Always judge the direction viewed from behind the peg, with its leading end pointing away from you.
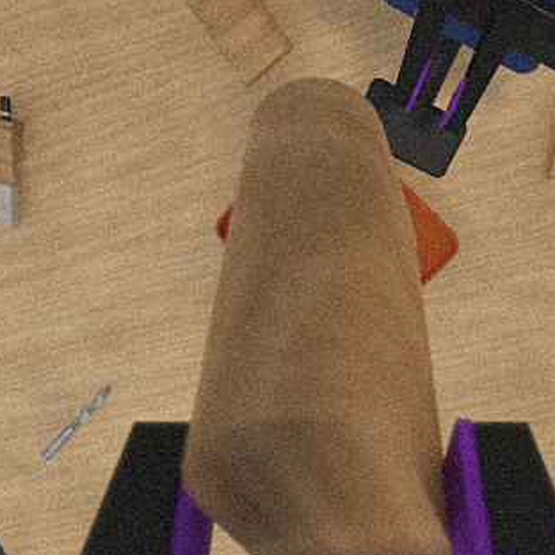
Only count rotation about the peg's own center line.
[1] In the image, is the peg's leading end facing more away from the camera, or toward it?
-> Away
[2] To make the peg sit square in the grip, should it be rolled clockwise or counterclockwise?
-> Clockwise
